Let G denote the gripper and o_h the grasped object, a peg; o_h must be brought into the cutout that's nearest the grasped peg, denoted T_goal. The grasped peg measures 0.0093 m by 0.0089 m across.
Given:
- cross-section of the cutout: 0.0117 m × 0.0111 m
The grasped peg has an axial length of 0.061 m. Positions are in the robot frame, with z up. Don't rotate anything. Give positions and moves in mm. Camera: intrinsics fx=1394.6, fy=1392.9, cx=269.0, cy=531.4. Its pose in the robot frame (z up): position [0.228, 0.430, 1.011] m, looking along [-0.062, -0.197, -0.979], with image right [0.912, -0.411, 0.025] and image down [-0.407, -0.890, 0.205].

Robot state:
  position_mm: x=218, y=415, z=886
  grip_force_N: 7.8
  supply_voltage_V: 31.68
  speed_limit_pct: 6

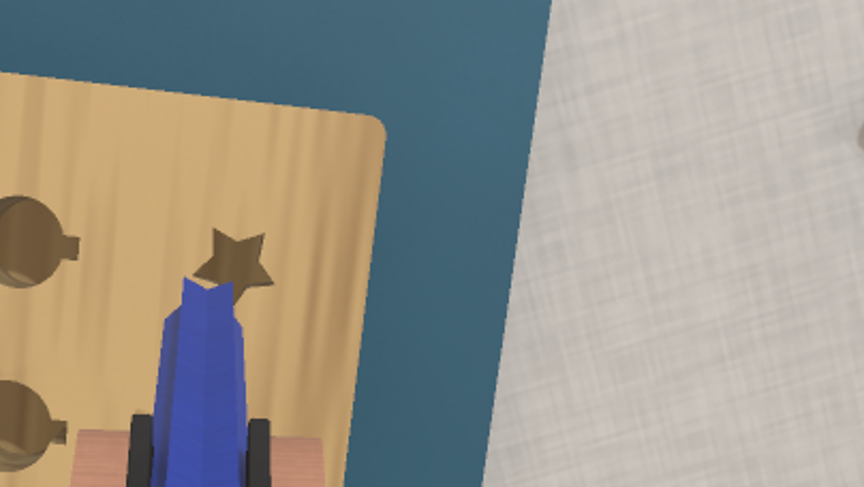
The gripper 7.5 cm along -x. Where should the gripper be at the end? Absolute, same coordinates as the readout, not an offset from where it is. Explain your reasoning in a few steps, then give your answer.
Now at x=218, y=415, z=886
Move by x=-75, y=0, z=0
x: 218 - 75 = 143
y: 415 + 0 = 415
z: 886 + 0 = 886
Answer: x=143, y=415, z=886
